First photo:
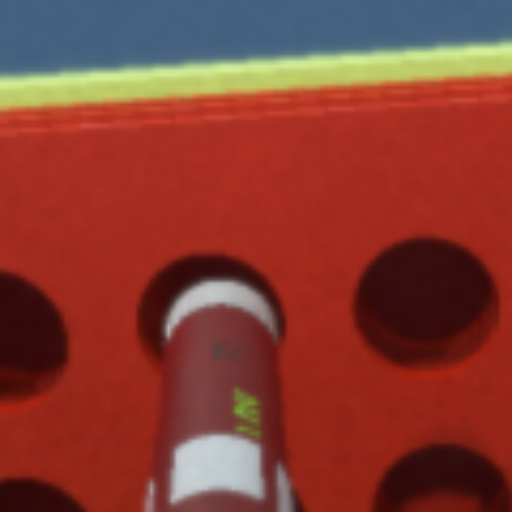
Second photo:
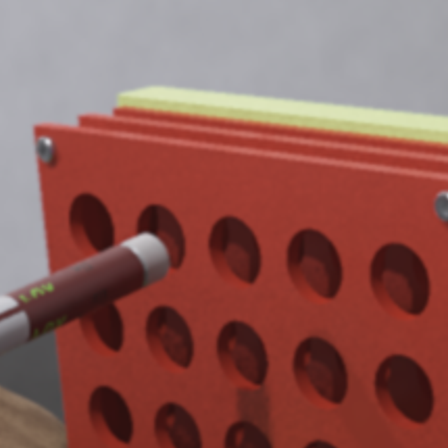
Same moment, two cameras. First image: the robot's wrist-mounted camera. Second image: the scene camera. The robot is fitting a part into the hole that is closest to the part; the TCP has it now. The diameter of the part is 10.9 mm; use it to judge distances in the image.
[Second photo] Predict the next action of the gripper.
Tilt the part's back end 6° toward the top of the picture and 4° away from the viewer, pivoting on its leading end. Shift the part 4.3 mm toward the bottom of the picture and 7.0 mm away from the viewer. Then slide it straight in.
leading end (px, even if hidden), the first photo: (221, 330)
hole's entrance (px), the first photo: (211, 325)
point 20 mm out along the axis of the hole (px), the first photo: (189, 368)
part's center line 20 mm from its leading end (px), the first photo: (221, 394)
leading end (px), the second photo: (153, 256)
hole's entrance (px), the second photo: (234, 252)
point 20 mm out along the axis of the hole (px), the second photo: (173, 270)
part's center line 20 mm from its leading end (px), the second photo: (93, 284)
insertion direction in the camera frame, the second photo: [0.66, -0.31, 0.69]
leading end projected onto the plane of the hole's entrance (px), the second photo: (248, 228)
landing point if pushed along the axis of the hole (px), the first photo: (249, 270)
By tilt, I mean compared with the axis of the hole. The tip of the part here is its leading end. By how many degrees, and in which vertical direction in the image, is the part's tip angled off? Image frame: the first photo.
4° up
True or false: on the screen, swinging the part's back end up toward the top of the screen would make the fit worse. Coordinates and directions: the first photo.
False
